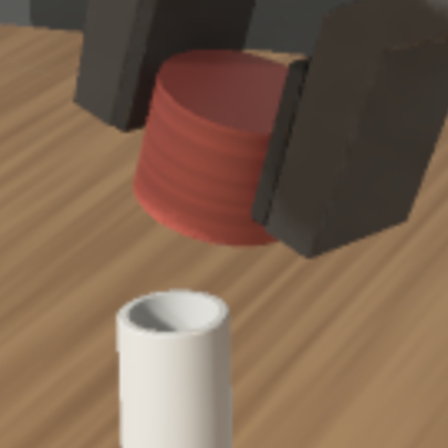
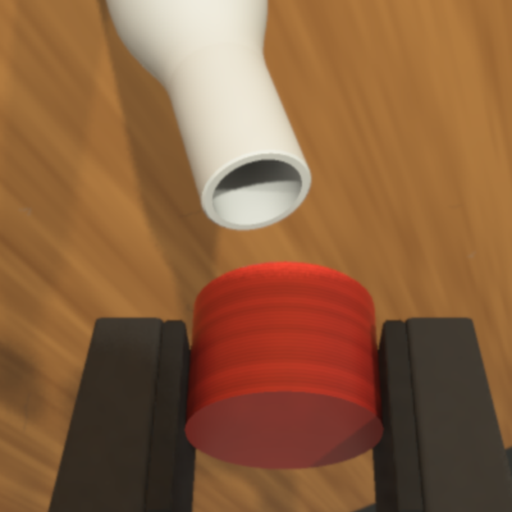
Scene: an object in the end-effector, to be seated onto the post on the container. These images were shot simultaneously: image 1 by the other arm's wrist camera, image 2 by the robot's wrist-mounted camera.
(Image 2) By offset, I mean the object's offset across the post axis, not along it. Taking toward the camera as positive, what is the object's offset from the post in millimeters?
-5.9 mm
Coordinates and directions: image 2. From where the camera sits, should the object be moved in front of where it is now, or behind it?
in front
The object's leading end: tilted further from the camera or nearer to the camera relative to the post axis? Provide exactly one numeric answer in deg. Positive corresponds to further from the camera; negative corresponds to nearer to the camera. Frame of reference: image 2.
-1
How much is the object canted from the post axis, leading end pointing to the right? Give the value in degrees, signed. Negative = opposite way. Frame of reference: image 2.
16
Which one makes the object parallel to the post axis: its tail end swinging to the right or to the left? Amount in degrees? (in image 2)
right, 16°
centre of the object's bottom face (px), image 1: (217, 201)
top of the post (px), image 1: (173, 312)
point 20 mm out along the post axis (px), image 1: (167, 105)
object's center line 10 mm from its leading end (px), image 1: (241, 107)
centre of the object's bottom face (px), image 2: (284, 309)
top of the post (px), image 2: (257, 193)
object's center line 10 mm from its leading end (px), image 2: (284, 413)
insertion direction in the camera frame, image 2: [-0.27, -0.75, 0.60]
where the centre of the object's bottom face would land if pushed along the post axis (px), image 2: (258, 235)
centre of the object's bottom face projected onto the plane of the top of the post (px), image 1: (219, 291)
